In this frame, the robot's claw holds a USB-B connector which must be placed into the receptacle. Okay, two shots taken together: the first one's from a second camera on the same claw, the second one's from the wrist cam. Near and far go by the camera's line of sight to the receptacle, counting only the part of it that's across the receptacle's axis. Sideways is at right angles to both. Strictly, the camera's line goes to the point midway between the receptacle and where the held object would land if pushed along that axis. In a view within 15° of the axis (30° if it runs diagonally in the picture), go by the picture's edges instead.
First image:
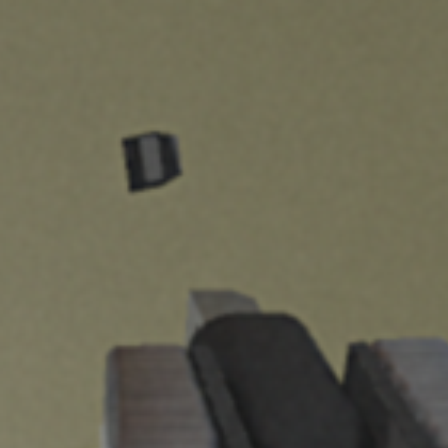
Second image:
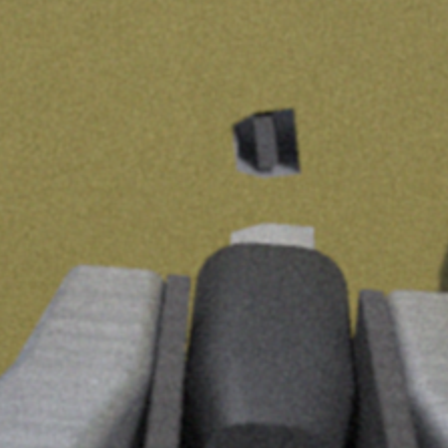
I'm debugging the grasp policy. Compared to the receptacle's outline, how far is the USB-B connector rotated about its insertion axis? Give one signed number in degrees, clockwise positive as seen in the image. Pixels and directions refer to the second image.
11°
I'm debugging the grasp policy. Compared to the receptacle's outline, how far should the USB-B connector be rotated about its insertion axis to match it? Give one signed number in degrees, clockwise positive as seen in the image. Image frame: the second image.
-11°
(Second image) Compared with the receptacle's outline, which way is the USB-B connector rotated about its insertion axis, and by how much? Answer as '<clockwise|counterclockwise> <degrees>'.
clockwise 11
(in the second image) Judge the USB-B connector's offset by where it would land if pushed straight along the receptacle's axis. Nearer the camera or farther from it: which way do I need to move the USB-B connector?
Farther from it.
